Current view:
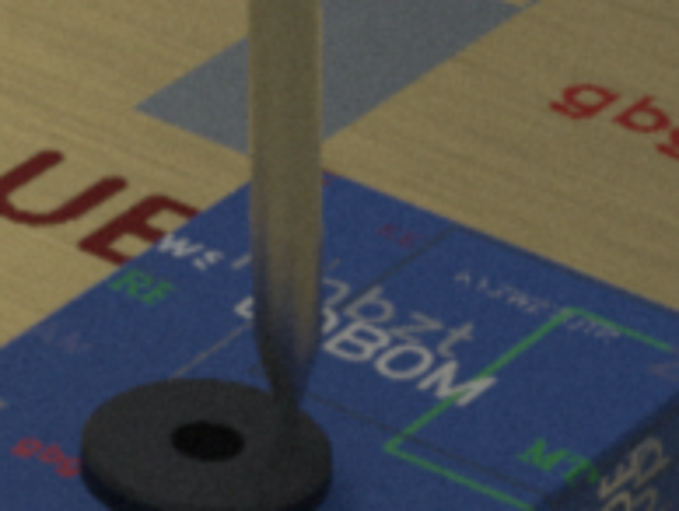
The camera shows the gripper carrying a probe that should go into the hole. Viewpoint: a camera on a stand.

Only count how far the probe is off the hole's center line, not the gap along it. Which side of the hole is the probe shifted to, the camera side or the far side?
The far side, 2.0 mm.
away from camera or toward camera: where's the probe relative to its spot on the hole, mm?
away from camera, 2.0 mm
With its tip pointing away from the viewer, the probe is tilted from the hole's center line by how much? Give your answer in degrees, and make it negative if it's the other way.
-3
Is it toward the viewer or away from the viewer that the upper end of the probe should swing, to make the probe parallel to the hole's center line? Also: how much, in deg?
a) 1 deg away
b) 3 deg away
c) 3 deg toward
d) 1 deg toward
c
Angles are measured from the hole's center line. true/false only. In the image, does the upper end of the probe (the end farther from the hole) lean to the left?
true
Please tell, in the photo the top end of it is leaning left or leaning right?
left
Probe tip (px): (288, 428)
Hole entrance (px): (207, 441)
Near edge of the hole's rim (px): (205, 461)
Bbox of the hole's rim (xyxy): [169, 420, 245, 462]
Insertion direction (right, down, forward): [-0.06, 0.85, 0.53]
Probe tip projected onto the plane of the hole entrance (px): (288, 430)
